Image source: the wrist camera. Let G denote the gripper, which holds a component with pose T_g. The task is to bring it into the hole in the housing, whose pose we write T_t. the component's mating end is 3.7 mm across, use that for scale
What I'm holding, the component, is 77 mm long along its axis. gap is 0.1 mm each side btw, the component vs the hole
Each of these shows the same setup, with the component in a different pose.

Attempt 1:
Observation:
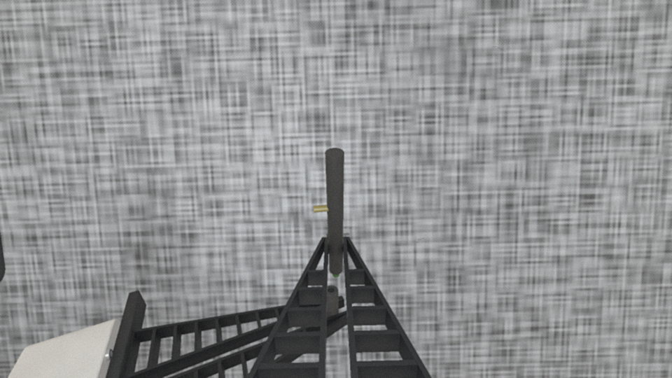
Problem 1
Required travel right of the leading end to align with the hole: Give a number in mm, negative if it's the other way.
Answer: -2.9
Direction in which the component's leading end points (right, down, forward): [0.00, 0.78, 0.63]

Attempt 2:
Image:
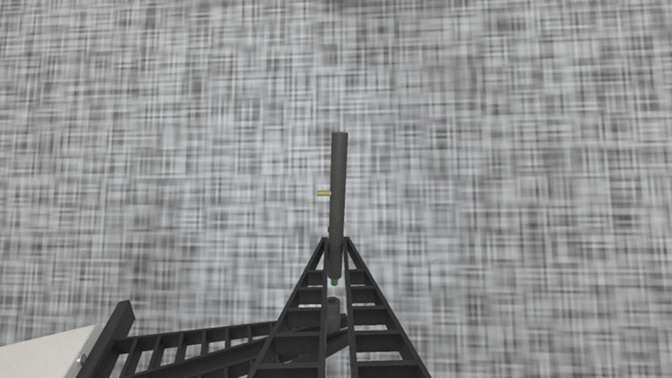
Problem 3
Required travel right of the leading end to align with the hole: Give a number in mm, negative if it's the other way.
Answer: -1.4
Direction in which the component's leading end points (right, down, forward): [-0.04, 0.95, 0.30]

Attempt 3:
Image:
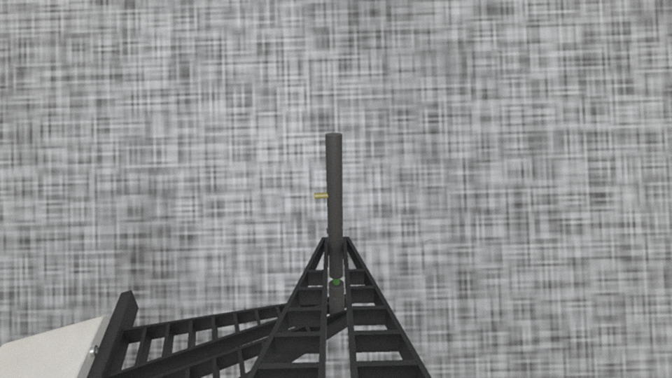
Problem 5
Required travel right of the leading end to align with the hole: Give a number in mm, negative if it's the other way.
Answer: 0.0
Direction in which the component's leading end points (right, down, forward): [0.01, 0.93, 0.36]
